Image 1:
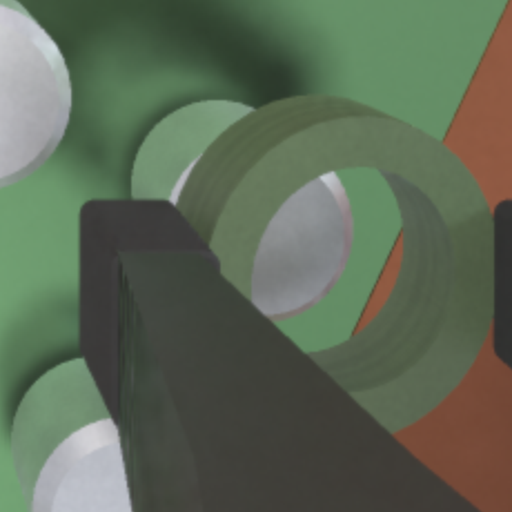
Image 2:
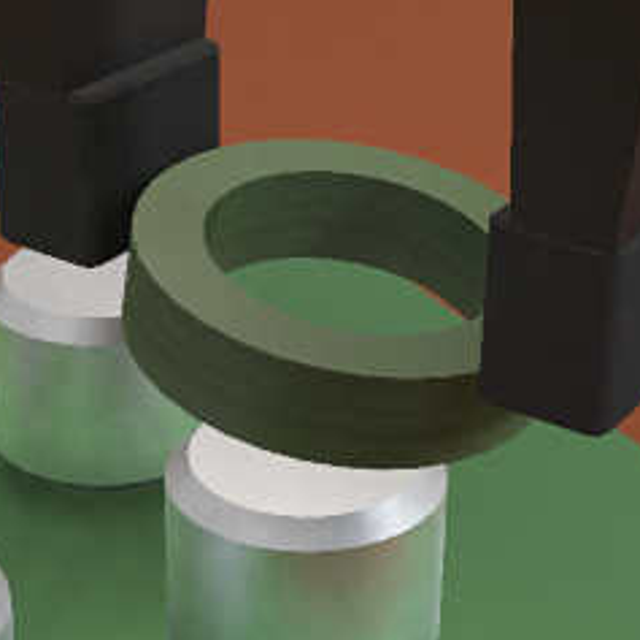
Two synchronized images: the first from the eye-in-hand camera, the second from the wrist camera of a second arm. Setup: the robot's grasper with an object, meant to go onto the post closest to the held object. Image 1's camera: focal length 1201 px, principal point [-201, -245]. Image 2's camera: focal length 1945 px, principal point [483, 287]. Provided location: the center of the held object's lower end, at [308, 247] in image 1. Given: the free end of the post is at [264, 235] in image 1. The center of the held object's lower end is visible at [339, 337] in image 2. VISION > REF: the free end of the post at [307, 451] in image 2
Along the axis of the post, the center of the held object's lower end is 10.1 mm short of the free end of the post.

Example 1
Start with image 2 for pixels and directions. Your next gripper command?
Swing the object's rear end 8° left and 6° to the far side, pivoting on its leading end. Move the object 2 mm left and 2 mm to the near side. Then slide it straight on.
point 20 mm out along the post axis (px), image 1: [335, 308]
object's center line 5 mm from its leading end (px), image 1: [334, 265]
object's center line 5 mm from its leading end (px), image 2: [348, 287]
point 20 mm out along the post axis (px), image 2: [311, 237]
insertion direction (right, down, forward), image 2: [-0.06, 0.90, 0.44]
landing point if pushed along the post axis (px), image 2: [336, 442]
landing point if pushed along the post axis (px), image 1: [274, 214]
